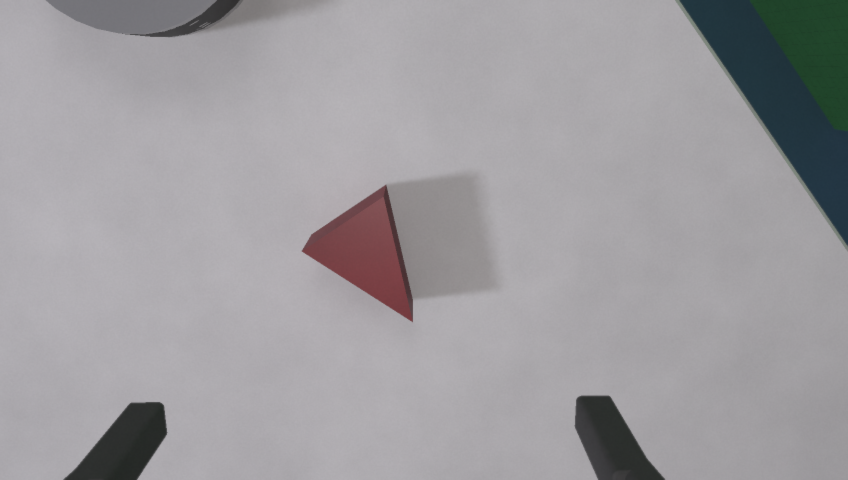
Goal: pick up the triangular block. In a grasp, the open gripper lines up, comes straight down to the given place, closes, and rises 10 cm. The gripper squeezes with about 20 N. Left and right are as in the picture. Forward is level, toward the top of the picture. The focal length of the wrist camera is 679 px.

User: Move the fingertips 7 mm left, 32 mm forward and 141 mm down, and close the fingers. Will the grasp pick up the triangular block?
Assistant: No
